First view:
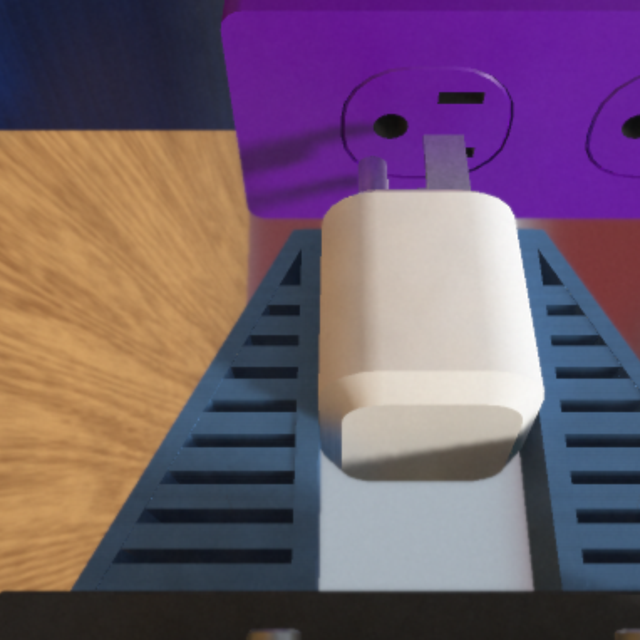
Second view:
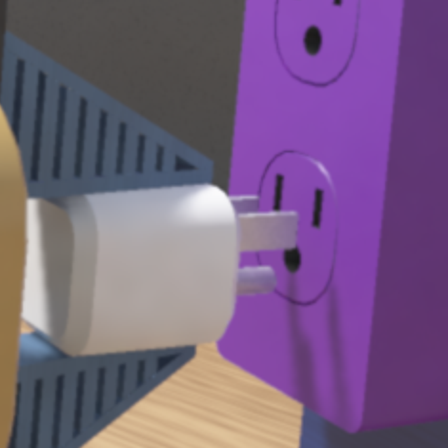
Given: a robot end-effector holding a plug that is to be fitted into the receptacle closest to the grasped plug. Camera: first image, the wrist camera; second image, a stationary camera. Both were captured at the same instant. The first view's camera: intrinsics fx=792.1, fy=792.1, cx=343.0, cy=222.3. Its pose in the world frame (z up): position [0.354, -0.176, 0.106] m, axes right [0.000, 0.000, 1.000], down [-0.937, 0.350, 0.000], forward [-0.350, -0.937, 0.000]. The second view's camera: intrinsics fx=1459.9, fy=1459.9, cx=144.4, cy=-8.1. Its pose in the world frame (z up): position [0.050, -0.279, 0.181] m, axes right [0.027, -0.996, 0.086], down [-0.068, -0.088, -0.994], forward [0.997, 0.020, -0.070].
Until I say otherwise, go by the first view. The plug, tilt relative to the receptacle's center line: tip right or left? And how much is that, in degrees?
0.0 degrees
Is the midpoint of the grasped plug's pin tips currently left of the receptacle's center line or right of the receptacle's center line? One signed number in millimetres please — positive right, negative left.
-3.5
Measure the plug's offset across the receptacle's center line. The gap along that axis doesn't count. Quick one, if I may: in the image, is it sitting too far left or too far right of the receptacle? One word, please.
left
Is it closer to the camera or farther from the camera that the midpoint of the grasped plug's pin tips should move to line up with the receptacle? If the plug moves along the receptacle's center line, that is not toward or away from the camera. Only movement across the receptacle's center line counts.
Closer
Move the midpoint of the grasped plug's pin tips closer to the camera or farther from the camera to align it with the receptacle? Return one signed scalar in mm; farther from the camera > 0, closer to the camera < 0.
-1.9
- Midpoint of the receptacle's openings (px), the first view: (425, 126)
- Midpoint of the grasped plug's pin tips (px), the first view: (407, 163)
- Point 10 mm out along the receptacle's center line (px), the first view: (430, 171)
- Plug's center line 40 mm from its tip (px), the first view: (423, 386)
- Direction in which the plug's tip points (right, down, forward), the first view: [0.00, -0.79, 0.62]
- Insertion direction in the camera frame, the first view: [0.00, -0.79, 0.62]
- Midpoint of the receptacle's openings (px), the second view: (295, 227)
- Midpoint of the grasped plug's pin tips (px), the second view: (273, 248)
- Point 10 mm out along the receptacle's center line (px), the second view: (251, 229)
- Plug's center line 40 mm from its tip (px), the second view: (82, 259)
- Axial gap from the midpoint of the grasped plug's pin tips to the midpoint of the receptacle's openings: 6.2 mm
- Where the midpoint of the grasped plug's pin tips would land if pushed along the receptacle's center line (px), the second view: (300, 247)
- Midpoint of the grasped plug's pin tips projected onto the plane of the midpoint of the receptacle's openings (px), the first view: (406, 136)
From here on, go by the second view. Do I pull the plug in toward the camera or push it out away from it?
Push it out away from the camera, 1.4 mm.
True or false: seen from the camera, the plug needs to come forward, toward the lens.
False
